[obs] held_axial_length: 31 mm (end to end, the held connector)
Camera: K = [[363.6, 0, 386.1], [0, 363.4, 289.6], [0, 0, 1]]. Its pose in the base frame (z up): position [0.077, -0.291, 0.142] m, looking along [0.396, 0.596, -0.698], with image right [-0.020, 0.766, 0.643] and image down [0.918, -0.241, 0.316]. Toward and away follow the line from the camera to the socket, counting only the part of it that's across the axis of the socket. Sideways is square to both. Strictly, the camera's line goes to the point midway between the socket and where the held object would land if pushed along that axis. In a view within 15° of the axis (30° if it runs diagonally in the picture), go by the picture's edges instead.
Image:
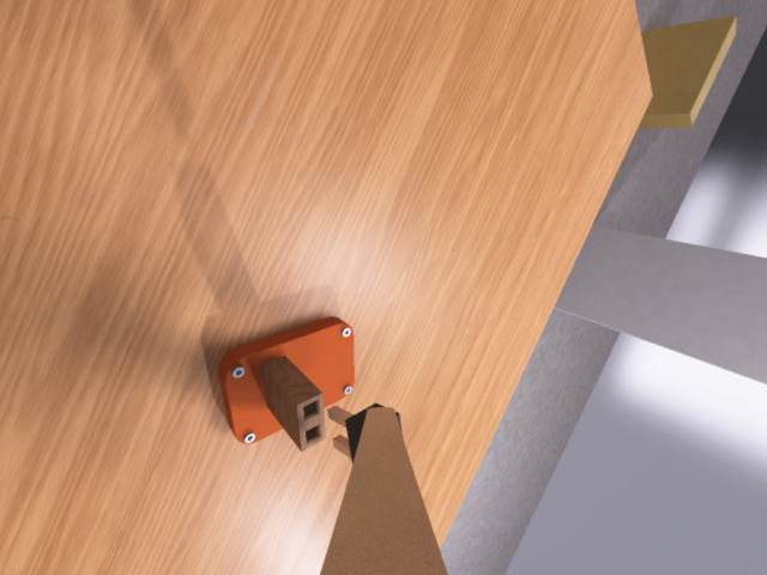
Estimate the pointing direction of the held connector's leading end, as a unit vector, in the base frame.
[0.26, -0.06, -0.96]
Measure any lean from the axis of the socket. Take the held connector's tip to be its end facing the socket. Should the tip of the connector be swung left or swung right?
It should be swung right.
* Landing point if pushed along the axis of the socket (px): [322, 413]
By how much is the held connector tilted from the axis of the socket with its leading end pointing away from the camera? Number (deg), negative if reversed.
12
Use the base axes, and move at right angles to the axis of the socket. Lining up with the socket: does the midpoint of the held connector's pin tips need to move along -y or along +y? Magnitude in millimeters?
-y, 5 mm
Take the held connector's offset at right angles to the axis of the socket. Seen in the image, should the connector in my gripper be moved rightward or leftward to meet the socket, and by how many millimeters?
Leftward, 5 mm
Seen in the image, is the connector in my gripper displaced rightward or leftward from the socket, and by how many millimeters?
Rightward, 5 mm
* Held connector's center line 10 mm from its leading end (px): [350, 435]
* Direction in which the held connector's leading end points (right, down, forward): [-0.67, -0.06, 0.74]
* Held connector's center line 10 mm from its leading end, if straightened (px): [349, 442]
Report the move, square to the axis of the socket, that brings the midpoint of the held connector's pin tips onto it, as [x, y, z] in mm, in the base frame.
[2.2, -4.5, 0.0]
